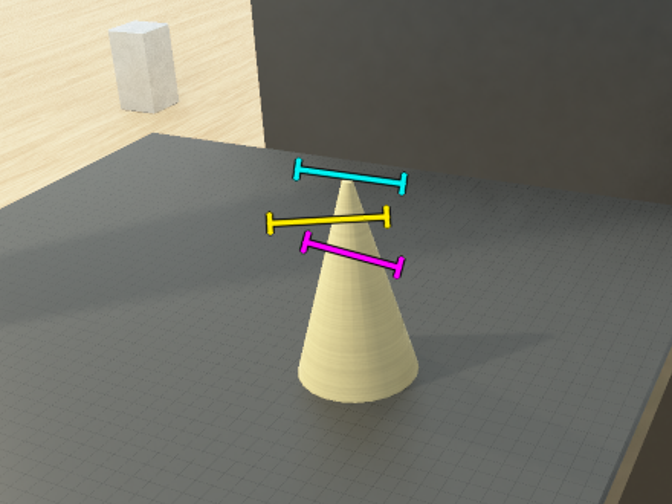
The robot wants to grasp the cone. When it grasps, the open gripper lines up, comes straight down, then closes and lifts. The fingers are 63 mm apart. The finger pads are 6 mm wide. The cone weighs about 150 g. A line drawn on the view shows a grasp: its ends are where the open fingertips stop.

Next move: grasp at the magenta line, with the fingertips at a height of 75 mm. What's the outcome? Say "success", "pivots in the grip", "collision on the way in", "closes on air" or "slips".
success
